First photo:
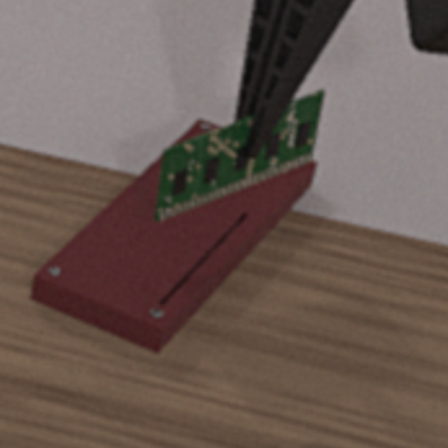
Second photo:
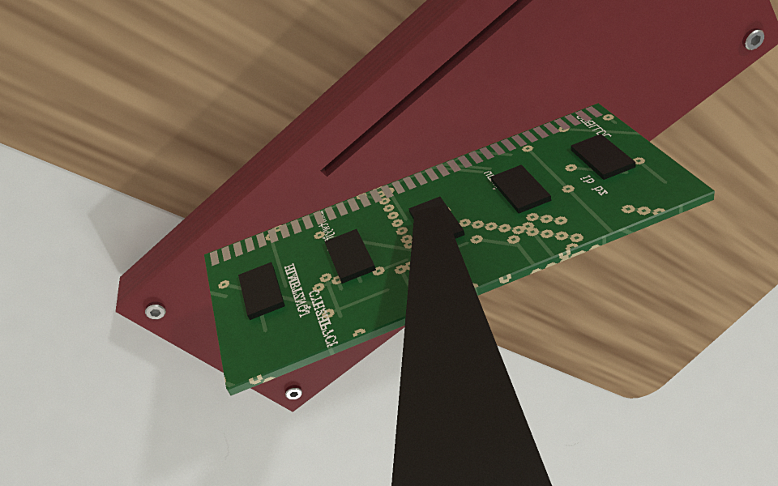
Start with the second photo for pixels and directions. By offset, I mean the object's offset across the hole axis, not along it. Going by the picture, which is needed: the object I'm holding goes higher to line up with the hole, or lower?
higher
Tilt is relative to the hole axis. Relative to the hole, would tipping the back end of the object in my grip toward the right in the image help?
No
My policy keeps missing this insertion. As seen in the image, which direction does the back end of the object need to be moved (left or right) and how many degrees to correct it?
Left, 5 degrees
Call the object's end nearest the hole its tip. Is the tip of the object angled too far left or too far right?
Too far left
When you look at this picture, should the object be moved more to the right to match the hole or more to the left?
right
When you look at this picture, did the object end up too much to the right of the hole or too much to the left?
left
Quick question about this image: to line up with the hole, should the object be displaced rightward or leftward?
It should be displaced rightward.
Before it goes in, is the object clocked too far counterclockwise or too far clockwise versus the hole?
clockwise
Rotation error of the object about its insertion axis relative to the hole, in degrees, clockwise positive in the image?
+26
